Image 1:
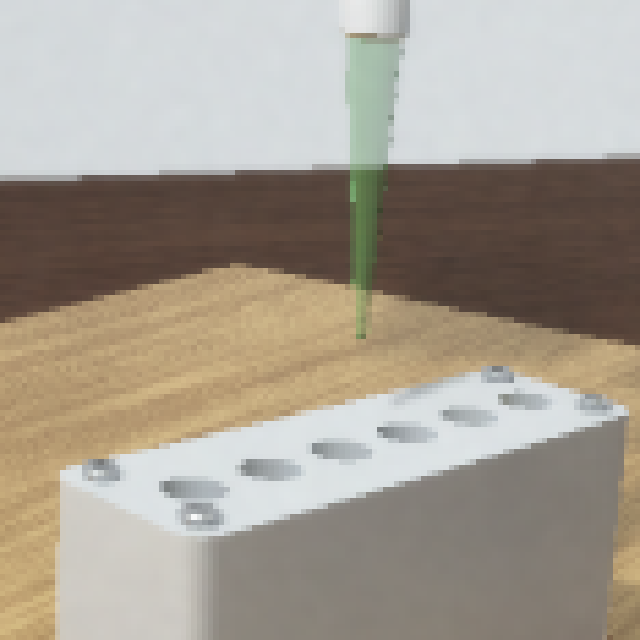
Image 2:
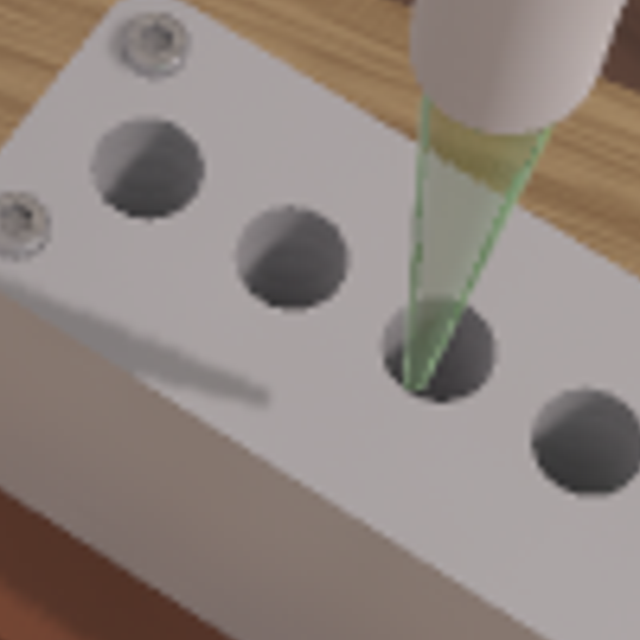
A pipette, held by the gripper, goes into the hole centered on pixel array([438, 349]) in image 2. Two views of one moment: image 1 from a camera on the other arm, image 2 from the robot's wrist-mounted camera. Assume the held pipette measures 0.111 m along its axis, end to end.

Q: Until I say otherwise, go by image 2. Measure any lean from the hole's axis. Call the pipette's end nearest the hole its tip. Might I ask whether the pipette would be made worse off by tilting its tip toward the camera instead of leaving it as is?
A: No

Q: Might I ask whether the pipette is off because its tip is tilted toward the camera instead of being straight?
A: No

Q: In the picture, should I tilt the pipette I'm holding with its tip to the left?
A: Yes

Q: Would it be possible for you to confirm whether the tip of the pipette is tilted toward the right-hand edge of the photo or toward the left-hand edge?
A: It is tilted toward the right-hand edge.

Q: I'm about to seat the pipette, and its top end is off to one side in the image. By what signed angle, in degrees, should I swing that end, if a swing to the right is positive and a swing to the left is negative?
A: 2°

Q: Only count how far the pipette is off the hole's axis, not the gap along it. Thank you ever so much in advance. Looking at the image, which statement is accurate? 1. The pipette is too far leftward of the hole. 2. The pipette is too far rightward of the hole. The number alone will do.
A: 1

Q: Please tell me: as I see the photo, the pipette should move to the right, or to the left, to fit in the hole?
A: To the right

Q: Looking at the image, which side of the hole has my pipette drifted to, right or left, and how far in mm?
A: Left, 1 mm

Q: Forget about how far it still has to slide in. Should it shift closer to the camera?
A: No
